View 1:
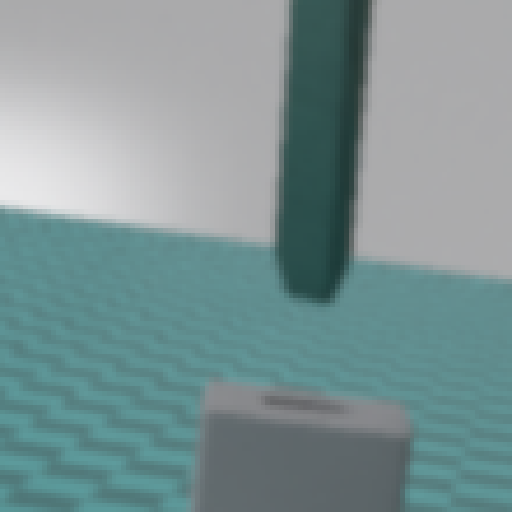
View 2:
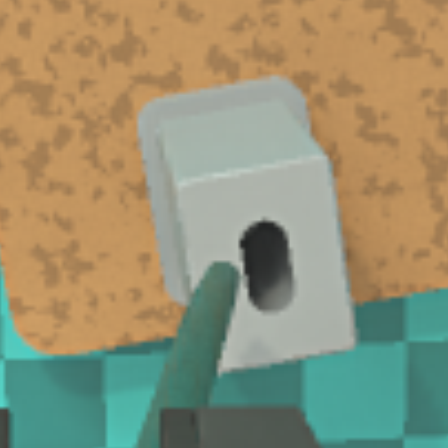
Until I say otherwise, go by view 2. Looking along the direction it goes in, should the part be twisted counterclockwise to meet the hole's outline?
Yes.
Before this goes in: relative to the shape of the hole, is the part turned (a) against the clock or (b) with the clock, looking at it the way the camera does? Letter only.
b
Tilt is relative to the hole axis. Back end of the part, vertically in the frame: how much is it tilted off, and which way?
2°, up
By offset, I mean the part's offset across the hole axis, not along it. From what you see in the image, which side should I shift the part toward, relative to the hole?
The right
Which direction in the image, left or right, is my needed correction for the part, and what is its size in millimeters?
Right, 6 mm
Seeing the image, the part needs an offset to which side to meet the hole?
The right
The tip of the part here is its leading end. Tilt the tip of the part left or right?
Left
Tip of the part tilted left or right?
Right
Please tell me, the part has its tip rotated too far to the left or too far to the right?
Too far to the right.
